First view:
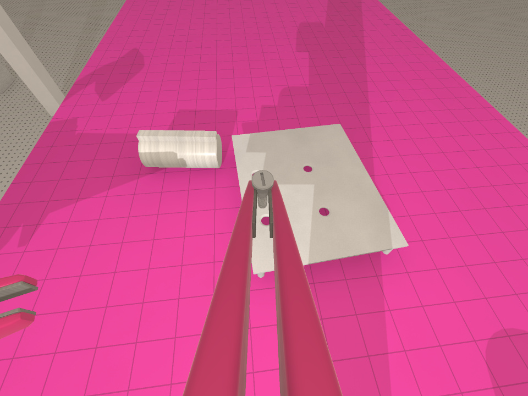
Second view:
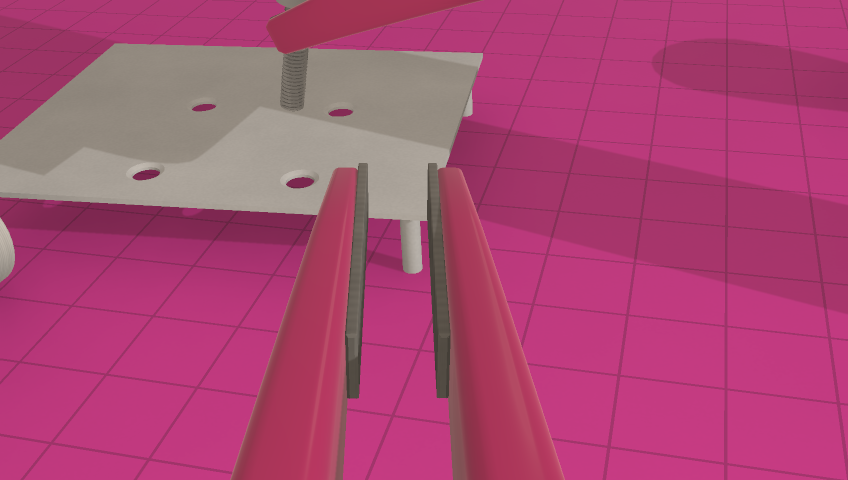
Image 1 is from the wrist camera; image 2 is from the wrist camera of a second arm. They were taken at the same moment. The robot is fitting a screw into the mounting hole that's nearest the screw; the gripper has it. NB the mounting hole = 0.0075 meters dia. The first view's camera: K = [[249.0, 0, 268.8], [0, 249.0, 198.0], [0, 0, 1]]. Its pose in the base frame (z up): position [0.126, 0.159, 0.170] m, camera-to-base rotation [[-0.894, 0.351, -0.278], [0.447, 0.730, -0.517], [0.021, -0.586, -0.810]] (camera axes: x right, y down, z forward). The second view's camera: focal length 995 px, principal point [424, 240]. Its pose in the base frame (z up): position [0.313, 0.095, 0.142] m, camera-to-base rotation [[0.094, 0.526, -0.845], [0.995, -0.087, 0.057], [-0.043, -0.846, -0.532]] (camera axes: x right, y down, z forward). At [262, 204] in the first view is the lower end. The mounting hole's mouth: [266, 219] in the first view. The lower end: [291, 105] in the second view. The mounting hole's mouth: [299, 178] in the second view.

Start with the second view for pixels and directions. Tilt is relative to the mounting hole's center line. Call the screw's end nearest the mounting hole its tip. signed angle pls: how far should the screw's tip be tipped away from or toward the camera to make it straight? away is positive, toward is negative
-5°

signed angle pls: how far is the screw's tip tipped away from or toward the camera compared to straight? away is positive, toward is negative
+5°

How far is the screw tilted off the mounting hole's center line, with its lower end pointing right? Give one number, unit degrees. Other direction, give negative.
-10

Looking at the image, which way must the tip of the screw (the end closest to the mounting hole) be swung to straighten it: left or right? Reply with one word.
right

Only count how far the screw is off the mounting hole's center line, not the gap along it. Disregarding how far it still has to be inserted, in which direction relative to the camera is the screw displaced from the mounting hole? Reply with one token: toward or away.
toward

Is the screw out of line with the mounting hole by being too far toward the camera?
Yes
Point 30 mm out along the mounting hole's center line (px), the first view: [267, 194]
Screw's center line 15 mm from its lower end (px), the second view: [296, 49]
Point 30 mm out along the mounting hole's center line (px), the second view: [286, 70]
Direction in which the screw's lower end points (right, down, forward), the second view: [-0.14, 0.80, 0.58]
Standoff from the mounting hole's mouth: 22 mm
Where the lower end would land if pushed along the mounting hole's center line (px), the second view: [301, 184]
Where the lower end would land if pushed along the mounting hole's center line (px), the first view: [262, 222]
